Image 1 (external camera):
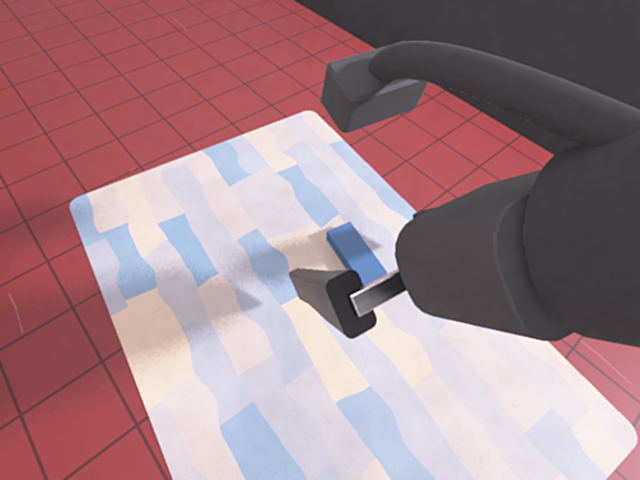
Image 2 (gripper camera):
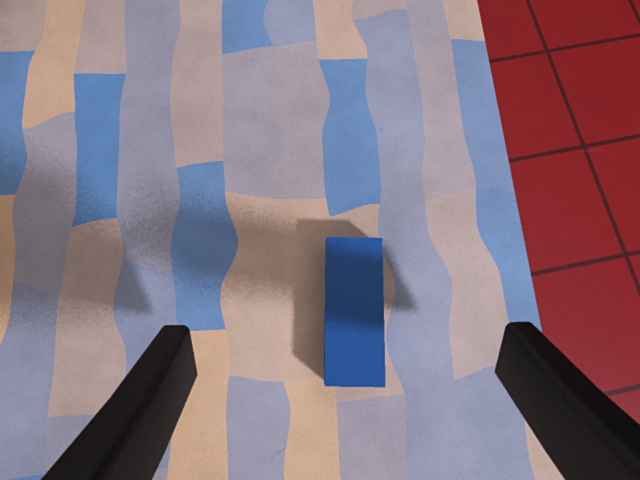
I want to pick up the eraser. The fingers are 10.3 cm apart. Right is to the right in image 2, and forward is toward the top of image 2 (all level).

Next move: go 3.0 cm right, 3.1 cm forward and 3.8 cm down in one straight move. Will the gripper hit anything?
Yes
